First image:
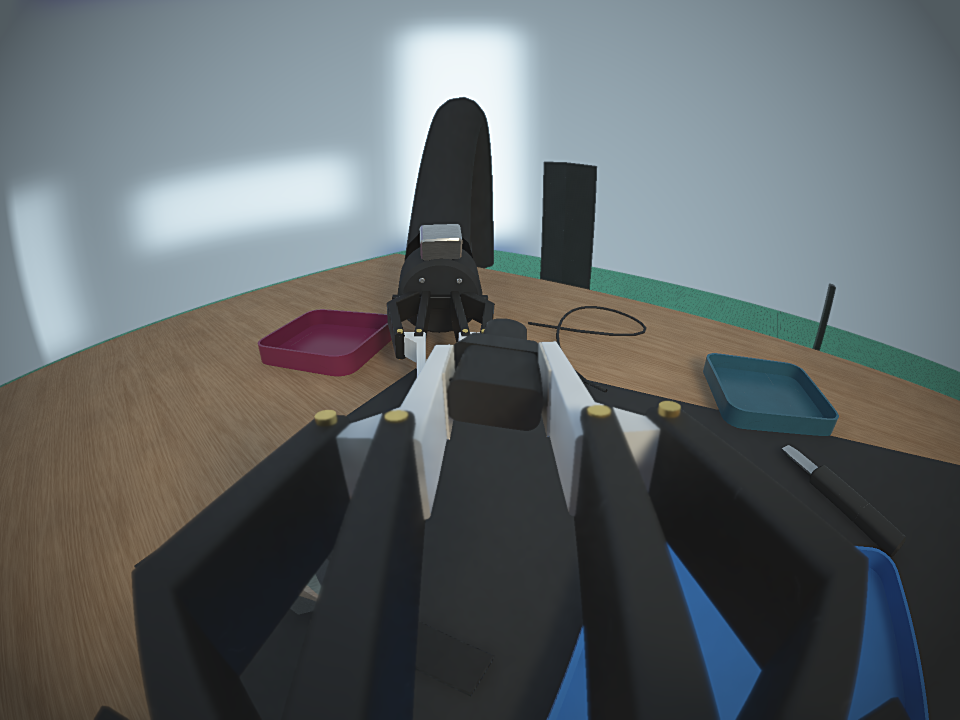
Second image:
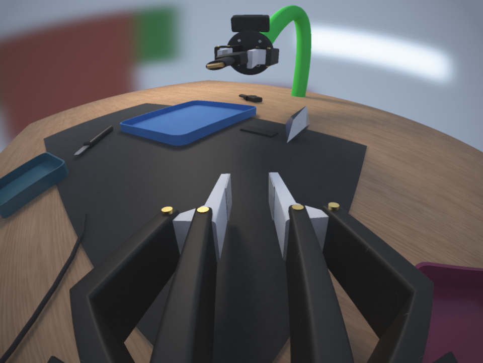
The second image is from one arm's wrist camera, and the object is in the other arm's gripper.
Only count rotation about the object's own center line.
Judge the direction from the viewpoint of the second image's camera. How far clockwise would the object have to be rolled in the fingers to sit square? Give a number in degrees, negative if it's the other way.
+9
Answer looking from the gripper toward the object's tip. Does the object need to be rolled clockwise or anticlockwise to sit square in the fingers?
anticlockwise
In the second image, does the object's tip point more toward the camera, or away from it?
toward
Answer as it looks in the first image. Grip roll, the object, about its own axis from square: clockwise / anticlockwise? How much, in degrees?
9° clockwise
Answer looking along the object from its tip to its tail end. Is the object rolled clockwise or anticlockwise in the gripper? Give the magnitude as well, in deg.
9° anticlockwise
